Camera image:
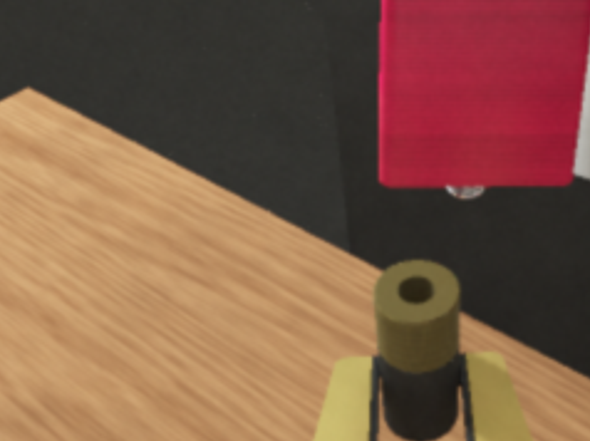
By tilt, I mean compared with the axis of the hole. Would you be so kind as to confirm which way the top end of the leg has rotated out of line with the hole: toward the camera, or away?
Toward

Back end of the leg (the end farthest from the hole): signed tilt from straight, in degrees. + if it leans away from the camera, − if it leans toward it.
-3°

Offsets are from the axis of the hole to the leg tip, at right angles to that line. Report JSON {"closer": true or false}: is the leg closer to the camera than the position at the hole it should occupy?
{"closer": true}

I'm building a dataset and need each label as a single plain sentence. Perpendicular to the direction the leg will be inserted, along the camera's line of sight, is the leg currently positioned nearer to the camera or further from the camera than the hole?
It is positioned nearer to the camera.

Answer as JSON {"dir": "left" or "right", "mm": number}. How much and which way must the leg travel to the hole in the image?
{"dir": "left", "mm": 8.1}

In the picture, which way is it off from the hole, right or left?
right

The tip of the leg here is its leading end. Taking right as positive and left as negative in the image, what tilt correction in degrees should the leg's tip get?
2°

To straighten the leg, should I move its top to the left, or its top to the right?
Top to the left
